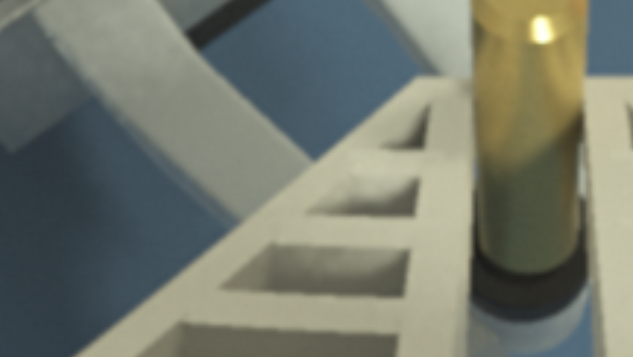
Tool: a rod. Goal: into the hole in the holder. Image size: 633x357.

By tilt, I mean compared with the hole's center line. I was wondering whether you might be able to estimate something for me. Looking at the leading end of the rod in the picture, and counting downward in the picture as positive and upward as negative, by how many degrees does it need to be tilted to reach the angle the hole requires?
-25°

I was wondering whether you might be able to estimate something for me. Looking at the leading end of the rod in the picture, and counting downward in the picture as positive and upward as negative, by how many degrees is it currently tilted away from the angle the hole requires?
+25°

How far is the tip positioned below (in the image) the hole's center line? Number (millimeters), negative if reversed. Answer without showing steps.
1

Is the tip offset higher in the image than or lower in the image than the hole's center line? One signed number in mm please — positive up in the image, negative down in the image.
-1

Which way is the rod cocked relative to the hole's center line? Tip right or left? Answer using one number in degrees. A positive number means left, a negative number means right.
0
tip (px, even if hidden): (528, 240)
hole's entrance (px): (521, 236)
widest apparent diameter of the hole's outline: 102 px
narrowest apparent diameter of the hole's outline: 96 px
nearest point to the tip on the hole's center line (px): (520, 228)
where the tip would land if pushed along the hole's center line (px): (528, 248)
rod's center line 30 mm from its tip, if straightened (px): (526, 160)
